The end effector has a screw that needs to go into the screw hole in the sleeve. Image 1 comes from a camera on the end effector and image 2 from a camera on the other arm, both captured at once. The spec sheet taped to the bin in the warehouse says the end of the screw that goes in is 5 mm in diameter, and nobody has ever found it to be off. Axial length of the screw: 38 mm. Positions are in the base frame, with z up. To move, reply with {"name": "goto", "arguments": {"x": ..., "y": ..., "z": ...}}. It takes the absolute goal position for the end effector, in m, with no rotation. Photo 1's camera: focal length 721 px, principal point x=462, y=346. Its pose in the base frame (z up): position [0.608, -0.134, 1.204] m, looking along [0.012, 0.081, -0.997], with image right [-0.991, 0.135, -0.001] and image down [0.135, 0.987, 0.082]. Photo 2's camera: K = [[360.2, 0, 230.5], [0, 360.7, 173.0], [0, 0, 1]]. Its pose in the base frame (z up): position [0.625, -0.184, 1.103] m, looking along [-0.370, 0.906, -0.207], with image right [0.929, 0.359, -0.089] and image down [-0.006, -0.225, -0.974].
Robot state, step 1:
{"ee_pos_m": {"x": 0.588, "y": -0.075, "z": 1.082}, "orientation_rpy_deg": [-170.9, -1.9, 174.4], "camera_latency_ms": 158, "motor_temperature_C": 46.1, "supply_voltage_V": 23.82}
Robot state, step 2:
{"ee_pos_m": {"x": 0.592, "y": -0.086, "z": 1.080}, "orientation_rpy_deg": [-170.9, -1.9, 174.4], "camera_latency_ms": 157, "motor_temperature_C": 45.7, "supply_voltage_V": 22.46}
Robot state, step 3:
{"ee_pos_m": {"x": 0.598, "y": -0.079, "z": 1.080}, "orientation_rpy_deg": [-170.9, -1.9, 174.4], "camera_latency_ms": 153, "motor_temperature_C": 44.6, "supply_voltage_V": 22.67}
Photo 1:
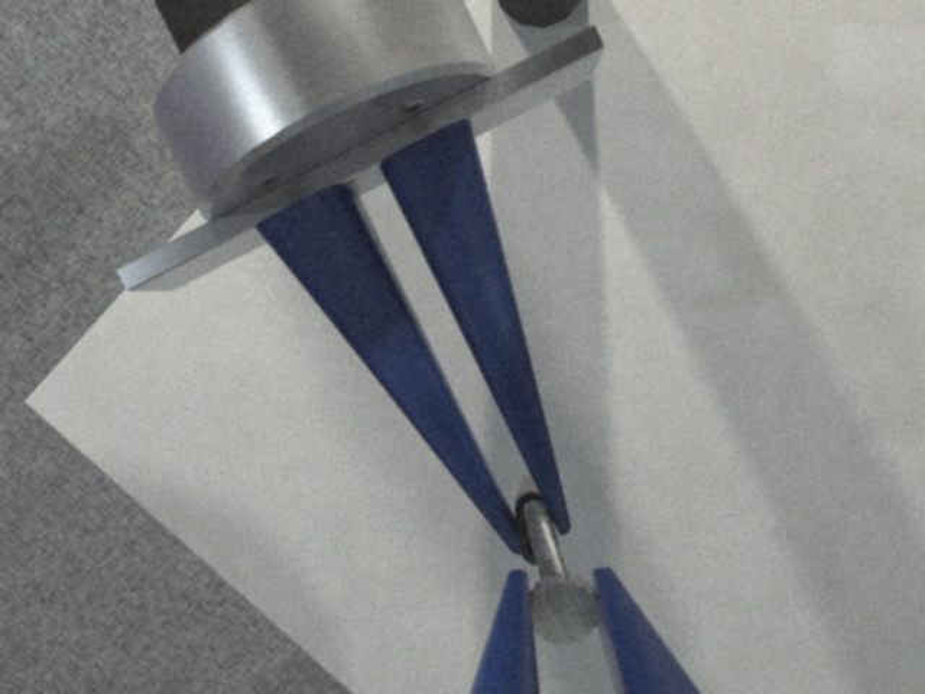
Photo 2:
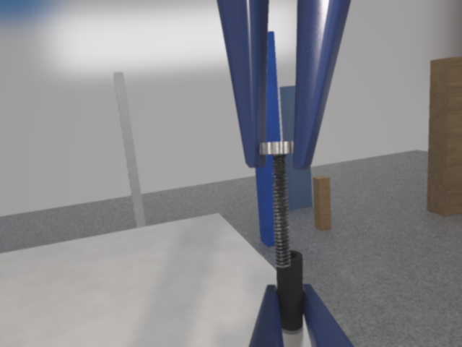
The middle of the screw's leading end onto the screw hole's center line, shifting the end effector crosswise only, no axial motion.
{"name": "goto", "arguments": {"x": 0.598, "y": -0.070, "z": 1.080}}

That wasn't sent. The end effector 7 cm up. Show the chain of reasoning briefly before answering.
Now at {"x": 0.598, "y": -0.079, "z": 1.080}
Move by {"x": 0.000, "y": 0.000, "z": 0.070}
x: 0.598 + 0.000 = 0.598
y: -0.079 + 0.000 = -0.079
z: 1.080 + 0.070 = 1.150
So: {"name": "goto", "arguments": {"x": 0.598, "y": -0.079, "z": 1.150}}
